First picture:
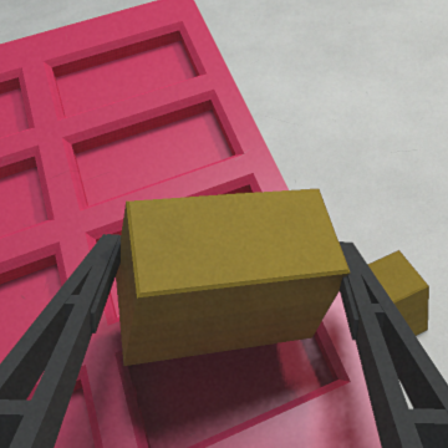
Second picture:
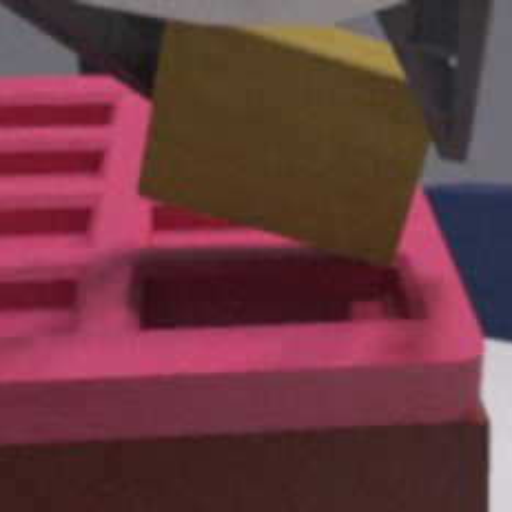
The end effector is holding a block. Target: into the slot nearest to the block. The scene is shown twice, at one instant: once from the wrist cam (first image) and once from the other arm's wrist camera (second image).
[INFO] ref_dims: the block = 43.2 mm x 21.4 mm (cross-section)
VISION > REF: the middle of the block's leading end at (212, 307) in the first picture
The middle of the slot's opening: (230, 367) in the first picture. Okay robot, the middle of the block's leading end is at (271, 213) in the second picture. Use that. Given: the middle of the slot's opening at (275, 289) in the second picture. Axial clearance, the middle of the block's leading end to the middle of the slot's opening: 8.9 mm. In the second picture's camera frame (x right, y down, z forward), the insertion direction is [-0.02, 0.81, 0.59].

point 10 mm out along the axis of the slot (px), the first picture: (228, 352)
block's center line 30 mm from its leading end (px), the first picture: (238, 235)
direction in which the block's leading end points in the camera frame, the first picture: [-0.22, 0.72, 0.65]
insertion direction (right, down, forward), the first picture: [0.02, 0.66, 0.75]
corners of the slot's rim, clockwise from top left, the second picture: (142, 266), (398, 257), (417, 314), (137, 325)
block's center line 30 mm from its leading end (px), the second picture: (314, 35)
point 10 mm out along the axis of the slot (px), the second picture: (273, 232)
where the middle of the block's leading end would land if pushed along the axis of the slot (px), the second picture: (274, 262)
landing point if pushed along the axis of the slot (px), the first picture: (215, 321)
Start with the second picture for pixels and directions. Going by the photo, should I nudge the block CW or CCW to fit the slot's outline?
Nudge it 9° CCW.
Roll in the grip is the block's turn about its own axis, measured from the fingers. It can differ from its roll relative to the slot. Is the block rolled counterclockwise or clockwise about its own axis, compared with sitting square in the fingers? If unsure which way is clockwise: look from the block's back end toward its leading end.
counterclockwise
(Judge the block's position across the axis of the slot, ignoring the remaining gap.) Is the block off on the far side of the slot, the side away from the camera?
Yes
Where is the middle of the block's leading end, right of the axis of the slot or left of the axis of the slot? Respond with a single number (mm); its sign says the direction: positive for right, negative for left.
0.0
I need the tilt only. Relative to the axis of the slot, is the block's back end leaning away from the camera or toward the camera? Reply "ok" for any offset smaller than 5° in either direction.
ok
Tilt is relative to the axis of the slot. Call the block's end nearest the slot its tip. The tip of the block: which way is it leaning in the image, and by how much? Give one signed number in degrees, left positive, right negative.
15°
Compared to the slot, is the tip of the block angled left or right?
Left.
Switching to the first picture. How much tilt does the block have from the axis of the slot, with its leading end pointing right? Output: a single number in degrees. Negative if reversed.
-15
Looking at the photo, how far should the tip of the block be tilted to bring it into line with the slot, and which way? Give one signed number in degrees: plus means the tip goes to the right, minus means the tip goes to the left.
15°
